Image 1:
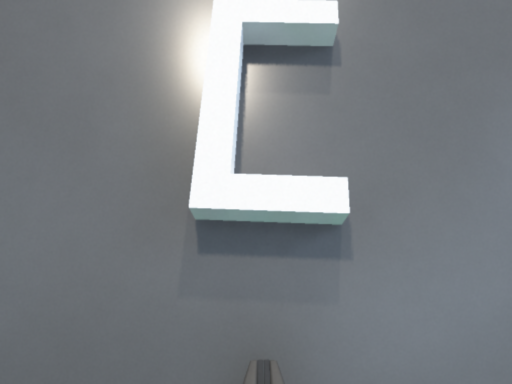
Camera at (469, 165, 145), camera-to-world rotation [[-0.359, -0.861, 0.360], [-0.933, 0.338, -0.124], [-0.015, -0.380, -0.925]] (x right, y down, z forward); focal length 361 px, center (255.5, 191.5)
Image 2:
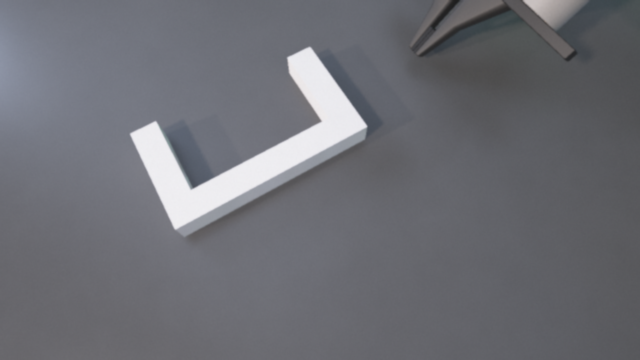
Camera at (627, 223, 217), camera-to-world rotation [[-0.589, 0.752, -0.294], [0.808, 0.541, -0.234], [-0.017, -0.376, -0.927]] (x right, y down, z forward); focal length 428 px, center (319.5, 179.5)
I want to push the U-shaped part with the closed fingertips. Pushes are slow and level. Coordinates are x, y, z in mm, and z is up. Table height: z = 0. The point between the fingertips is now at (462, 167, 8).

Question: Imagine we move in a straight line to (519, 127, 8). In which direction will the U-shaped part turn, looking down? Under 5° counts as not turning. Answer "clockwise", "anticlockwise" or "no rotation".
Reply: anticlockwise

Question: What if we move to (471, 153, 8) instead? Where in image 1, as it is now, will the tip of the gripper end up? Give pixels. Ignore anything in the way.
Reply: (291, 322)
